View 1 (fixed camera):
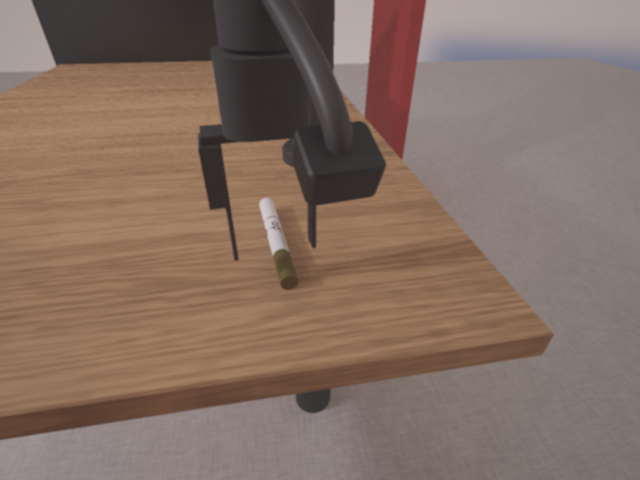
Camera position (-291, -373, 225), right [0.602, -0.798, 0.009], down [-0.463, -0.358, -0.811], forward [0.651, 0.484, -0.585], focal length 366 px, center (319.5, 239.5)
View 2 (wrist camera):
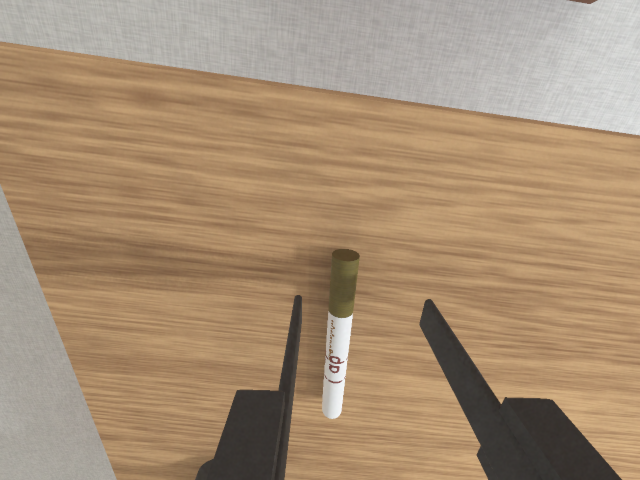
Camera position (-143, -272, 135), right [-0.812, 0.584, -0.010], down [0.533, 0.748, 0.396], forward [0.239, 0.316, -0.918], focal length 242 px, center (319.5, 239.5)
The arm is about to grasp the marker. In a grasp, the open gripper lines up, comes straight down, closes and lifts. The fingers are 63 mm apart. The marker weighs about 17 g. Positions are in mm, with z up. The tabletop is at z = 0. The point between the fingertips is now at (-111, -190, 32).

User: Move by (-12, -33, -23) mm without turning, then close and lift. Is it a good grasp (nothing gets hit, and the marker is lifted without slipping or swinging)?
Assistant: No

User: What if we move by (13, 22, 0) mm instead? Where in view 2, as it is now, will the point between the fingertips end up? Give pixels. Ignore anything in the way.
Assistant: (362, 346)
